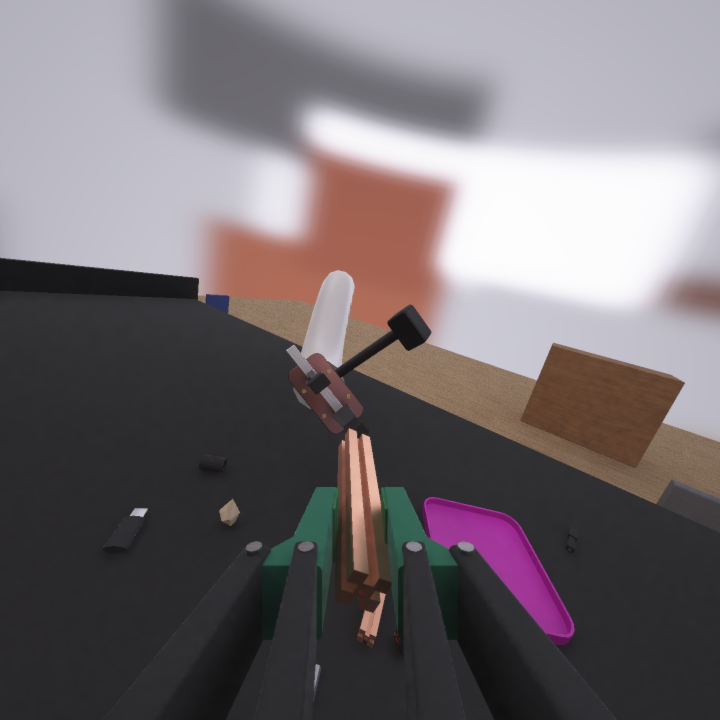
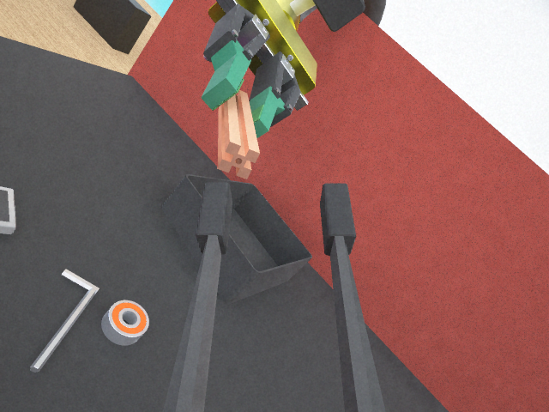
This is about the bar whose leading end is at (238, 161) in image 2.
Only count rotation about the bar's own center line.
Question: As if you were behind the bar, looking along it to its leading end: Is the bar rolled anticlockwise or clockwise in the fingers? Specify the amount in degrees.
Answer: Clockwise, 27°
